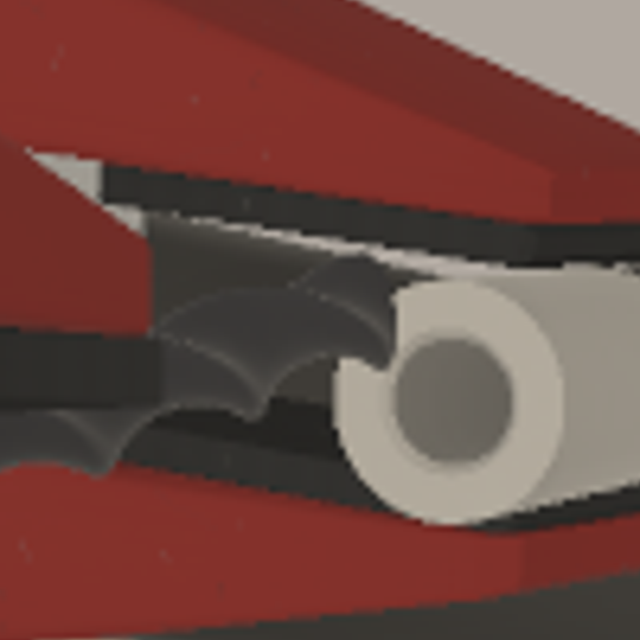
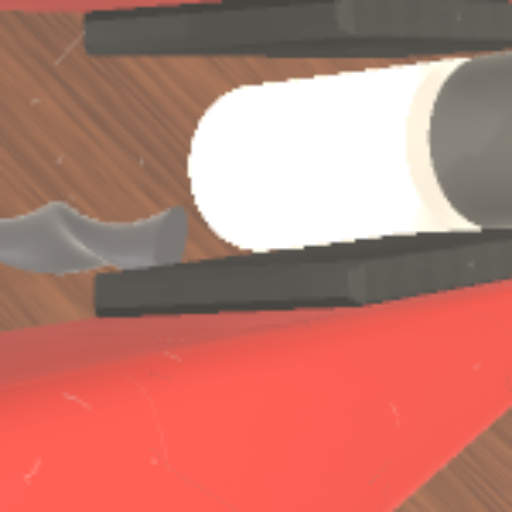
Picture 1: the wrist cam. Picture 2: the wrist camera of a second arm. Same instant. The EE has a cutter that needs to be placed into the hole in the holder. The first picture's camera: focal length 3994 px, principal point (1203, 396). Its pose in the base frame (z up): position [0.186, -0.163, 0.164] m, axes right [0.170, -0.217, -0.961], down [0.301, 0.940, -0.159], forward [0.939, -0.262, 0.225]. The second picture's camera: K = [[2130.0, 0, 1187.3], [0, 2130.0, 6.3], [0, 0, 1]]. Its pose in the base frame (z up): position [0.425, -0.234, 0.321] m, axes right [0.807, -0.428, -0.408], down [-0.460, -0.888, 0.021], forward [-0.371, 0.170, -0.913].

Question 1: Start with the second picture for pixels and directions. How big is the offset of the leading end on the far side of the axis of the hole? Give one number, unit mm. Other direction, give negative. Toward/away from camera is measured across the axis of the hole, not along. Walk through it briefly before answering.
The second picture: leading end at (171, 242), hole at (260, 167)
The first picture: leading end at (370, 310), hole at (448, 402)
Let g be the gap along the axis, d the offset away from the second picture's camera, and s the offset downward in the second picture
s ≈ 3.9 mm
In the second picture it looks 5.3 mm out along the axis: 0.65 g - 0.76 d + 0.02 s = 5.3
In the first picture it looks 2.3 mm out along the axis: 0.39 g - 0.88 d - 0.26 s = 2.3
Solving: g = 7.5 mm, d = -0.4 mm
Answer: -0.4

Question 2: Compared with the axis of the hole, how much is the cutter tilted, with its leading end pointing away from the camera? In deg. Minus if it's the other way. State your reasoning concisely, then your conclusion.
Leading end at (171, 242)
10 mm back along its center line: (64, 237)
If it were straight, that would be at (61, 252)
The difference has a component of 3.6 px further from the camera
At about 14.69 px/mm, that's 3.6 / 14.69 = 0.2 mm
Its tail end leans asin(0.2 / 10) = 1° that way, so its leading end points nearer to the camera
Answer: -1

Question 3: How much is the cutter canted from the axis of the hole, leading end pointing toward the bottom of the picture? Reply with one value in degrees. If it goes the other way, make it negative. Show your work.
Leading end at (171, 242)
10 mm back along its center line: (64, 237)
If it were straight, that would be at (61, 252)
The difference has a component of 14.7 px toward the top of the picture
At about 16.03 px/mm, that's 14.7 / 16.03 = 0.9 mm
Its tail end leans asin(0.9 / 10) = 5° that way, so its leading end points toward the bottom of the picture
Answer: +5
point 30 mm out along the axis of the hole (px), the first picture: (85, 460)
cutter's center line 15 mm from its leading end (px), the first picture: (196, 369)
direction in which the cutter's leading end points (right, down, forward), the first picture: [0.19, -0.15, 0.97]
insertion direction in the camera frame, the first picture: [0.21, -0.06, 0.98]
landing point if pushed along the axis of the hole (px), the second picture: (260, 234)
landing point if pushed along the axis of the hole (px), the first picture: (450, 302)

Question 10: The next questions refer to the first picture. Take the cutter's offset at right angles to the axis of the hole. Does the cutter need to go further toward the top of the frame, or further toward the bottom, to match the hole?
Further toward the bottom
